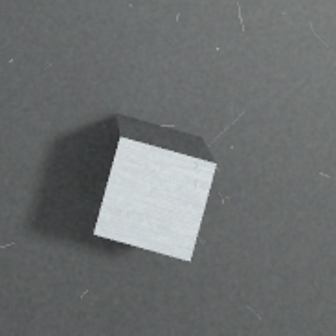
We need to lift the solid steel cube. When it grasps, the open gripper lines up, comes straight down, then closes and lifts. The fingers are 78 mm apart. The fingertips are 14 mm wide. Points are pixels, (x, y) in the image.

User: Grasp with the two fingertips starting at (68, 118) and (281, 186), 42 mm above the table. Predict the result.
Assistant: The fingers miss it, and close on air.
